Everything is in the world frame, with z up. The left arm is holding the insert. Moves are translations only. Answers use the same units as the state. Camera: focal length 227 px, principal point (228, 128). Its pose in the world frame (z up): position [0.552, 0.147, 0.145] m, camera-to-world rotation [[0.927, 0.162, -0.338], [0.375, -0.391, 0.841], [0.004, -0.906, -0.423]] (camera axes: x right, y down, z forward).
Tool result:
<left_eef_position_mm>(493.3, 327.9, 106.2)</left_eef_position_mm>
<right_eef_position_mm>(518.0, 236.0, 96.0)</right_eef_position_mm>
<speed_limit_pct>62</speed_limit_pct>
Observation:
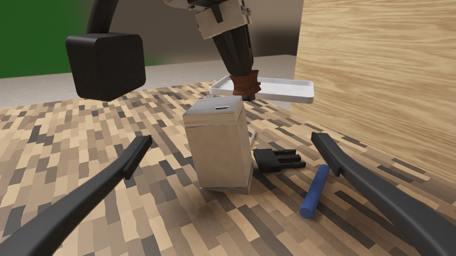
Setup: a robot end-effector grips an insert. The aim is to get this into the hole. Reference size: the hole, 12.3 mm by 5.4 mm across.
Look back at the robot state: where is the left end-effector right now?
(493.3, 327.9, 106.2)
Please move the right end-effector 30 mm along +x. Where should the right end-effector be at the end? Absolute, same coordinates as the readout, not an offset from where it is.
(548.0, 236.0, 96.0)
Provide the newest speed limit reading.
62%
